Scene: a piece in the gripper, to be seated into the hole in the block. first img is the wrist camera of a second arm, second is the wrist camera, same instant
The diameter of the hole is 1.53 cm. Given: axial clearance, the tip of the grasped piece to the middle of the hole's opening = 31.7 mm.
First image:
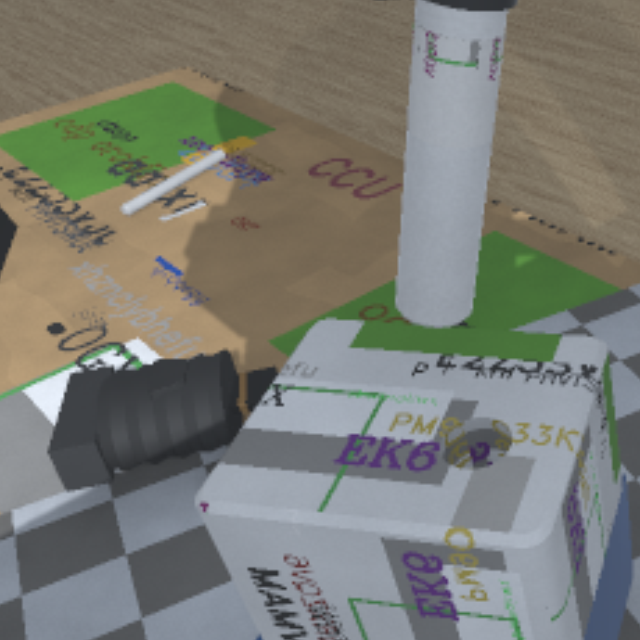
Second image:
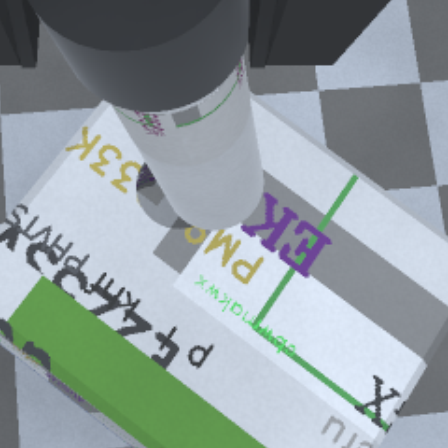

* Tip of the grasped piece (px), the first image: [433, 308]
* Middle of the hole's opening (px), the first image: [476, 442]
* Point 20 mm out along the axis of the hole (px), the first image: [459, 370]
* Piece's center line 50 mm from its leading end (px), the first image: [457, 58]
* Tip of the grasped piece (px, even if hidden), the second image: [214, 183]
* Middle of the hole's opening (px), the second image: [177, 187]
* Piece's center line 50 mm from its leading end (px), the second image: [170, 63]
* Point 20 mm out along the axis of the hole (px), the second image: [194, 161]
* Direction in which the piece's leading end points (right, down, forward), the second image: [0.14, 0.33, 0.93]
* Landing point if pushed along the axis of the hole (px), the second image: [184, 221]
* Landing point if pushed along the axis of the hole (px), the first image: [461, 426]
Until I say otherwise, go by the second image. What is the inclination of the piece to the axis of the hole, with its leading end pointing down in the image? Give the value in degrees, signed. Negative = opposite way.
2
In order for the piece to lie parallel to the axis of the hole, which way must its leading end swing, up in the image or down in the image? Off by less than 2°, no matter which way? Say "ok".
ok
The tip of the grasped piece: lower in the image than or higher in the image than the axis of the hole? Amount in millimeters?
Lower, 6 mm
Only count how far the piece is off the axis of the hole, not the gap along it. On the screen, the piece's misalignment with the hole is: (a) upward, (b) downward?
(b) downward
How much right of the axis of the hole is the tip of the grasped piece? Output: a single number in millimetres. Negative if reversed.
1
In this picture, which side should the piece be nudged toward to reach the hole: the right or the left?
It should be nudged toward the left.
